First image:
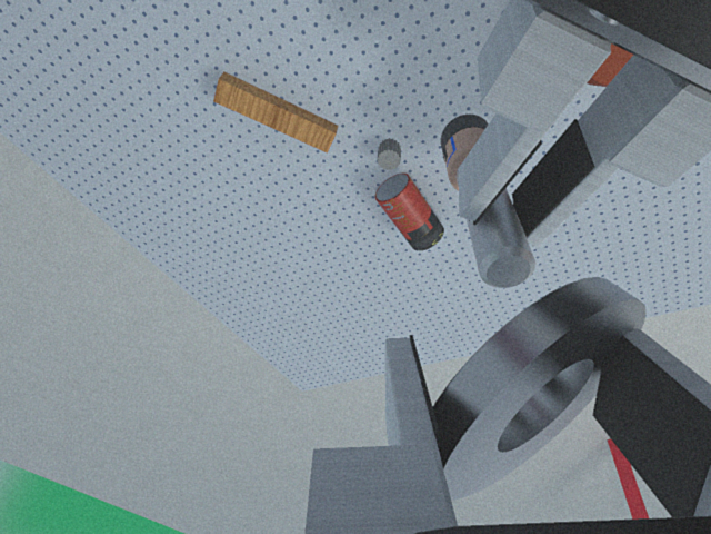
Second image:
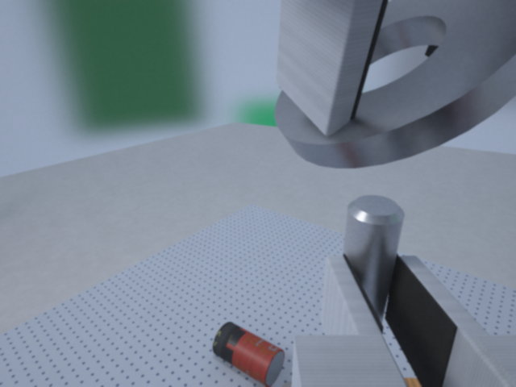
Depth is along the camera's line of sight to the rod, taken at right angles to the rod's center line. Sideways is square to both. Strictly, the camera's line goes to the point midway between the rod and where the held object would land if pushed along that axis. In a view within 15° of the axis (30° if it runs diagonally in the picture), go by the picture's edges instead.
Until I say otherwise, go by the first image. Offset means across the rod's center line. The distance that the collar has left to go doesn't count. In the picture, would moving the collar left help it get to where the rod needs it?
No
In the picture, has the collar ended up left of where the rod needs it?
Yes
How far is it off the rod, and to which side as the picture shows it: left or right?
4.1 mm to the left
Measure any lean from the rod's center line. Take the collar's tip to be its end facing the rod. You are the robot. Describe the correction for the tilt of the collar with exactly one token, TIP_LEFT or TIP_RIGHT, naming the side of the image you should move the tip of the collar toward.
TIP_RIGHT
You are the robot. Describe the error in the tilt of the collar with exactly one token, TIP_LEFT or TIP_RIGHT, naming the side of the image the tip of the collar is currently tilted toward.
TIP_LEFT
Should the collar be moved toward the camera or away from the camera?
toward the camera
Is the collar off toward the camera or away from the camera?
away from the camera
